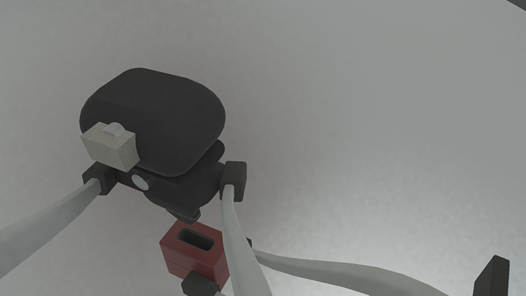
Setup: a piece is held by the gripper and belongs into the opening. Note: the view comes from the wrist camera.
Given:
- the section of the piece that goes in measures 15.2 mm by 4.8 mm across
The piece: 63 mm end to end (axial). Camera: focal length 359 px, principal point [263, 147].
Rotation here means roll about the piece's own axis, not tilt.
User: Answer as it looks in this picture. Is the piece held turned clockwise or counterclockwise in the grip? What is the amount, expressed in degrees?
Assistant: 23° clockwise
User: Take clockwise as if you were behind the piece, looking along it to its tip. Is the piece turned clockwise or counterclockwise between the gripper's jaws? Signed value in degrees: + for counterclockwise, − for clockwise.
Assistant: -23
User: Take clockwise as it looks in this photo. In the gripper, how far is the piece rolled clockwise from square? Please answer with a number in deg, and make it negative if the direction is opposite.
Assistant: 23
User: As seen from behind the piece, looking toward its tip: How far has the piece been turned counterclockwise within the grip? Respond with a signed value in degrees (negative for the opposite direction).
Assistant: -23
